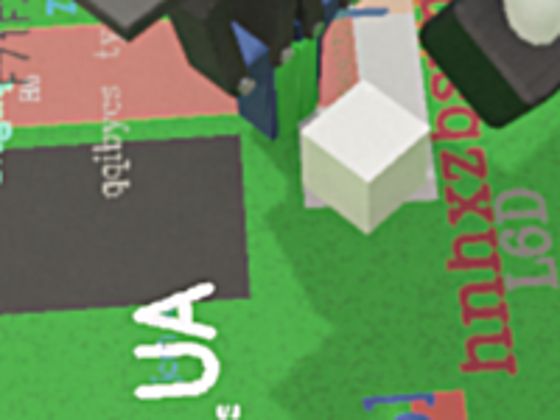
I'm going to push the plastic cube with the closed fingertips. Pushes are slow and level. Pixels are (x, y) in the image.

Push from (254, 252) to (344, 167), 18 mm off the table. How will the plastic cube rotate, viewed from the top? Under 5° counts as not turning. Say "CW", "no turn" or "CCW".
no turn
